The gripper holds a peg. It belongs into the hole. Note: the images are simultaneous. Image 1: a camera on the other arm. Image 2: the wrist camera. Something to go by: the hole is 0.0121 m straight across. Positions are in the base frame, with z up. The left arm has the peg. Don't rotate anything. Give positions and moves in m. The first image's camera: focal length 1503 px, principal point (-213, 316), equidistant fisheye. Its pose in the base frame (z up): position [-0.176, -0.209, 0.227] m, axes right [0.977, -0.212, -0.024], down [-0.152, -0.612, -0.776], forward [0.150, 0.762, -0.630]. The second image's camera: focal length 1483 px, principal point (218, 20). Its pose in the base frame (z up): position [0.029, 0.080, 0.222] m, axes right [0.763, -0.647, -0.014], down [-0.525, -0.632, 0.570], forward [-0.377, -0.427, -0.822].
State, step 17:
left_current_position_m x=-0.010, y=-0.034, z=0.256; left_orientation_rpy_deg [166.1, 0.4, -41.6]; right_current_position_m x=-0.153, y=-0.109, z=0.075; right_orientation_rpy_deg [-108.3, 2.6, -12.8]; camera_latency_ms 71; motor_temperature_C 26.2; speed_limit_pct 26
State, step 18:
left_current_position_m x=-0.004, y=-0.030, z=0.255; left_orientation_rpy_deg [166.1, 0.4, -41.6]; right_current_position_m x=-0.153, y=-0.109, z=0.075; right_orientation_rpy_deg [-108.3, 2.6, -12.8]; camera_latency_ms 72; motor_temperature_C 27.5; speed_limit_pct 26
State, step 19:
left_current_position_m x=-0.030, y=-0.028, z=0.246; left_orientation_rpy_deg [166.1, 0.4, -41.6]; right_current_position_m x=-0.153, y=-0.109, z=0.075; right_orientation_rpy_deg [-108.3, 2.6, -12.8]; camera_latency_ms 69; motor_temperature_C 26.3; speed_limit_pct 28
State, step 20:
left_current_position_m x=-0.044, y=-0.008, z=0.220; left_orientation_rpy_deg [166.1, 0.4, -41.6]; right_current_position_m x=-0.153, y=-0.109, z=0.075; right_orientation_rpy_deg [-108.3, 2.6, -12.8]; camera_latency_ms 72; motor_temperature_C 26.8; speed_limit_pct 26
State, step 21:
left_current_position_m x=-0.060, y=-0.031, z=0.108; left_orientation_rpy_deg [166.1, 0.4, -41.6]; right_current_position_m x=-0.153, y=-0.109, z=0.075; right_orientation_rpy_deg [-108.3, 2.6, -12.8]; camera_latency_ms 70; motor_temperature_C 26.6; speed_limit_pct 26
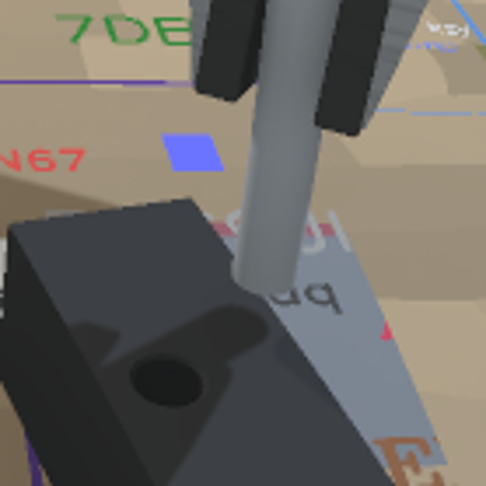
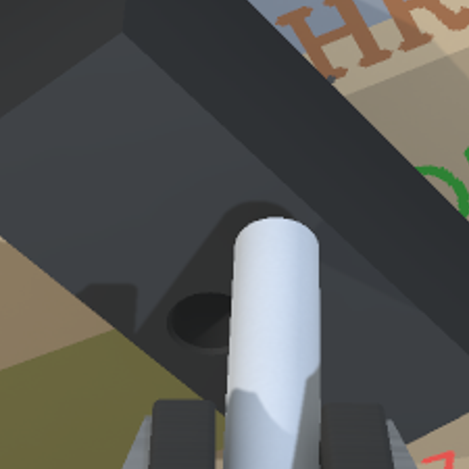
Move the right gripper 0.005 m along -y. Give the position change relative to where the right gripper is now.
x=0.000, y=-0.005, z=0.000
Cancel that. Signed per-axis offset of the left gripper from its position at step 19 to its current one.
x=-0.030, y=-0.003, z=-0.138
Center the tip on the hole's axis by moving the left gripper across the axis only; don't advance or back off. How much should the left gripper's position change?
x=-0.022, y=-0.012, z=0.000
